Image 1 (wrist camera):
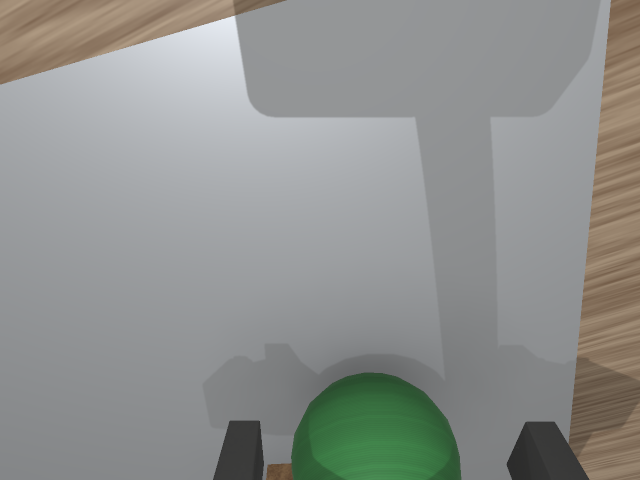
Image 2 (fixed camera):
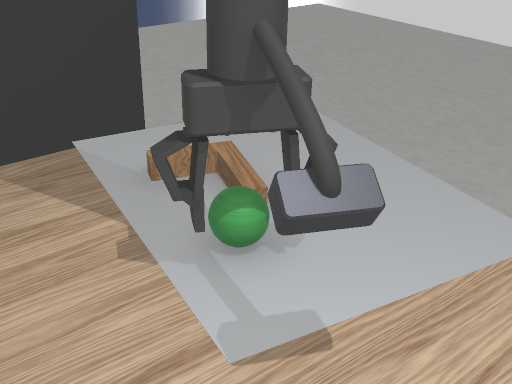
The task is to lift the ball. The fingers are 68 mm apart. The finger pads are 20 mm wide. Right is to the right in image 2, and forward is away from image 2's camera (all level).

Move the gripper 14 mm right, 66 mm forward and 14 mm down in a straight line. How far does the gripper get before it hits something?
About 22 mm
